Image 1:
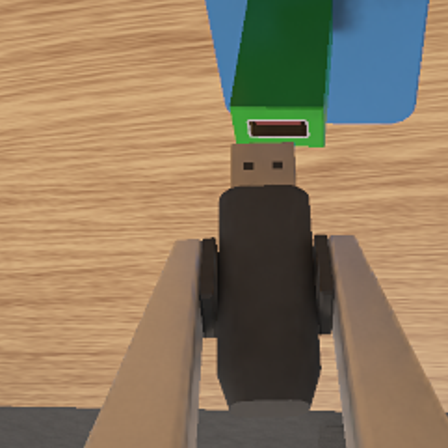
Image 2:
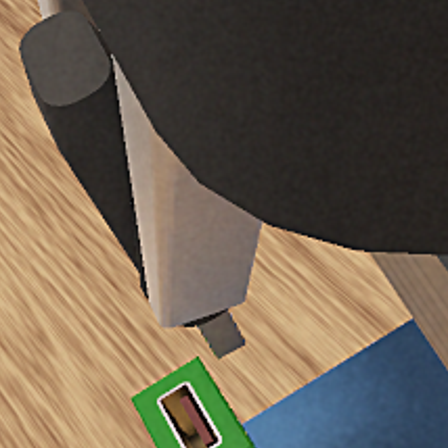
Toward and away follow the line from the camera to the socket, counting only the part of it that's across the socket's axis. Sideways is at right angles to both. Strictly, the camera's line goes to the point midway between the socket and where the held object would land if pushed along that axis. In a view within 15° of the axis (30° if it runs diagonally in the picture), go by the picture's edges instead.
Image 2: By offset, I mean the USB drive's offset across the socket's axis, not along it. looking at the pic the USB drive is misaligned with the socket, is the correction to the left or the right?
to the left

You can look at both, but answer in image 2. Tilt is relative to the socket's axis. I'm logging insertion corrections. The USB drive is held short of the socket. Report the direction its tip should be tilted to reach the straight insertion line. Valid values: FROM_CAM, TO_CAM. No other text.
TO_CAM

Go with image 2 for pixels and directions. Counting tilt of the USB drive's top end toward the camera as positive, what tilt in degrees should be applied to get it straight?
-7°

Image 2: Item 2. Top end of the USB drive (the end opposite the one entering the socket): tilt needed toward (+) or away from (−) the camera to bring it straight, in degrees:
-7°

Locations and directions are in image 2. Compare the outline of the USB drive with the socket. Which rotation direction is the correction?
Counterclockwise

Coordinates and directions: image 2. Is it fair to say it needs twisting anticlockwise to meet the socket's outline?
Yes
